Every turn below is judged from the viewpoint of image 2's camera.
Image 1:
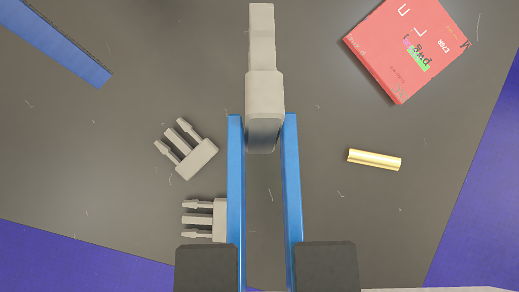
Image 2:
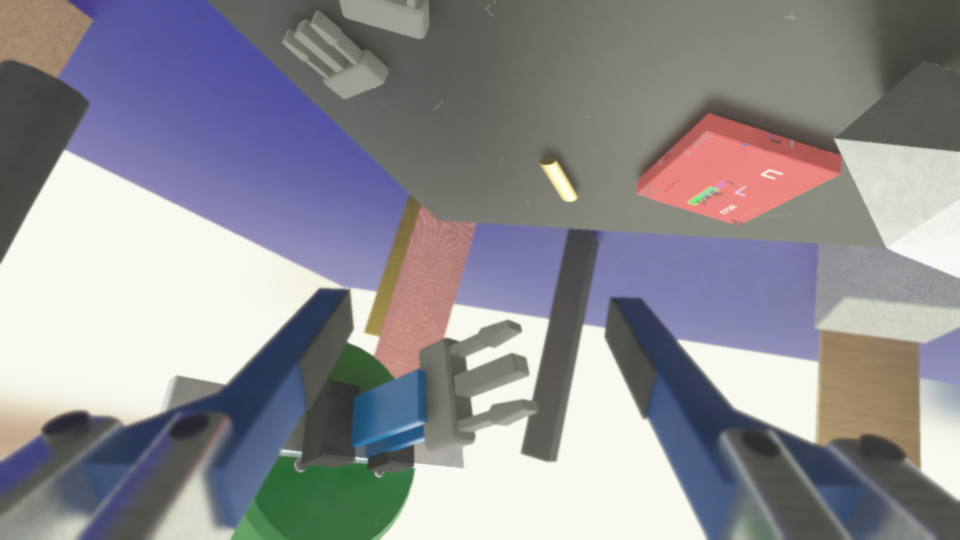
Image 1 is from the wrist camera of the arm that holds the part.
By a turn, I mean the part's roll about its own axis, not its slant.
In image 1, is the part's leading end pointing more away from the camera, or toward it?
away
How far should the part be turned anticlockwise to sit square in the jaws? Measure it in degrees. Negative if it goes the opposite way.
-4
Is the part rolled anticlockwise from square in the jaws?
yes
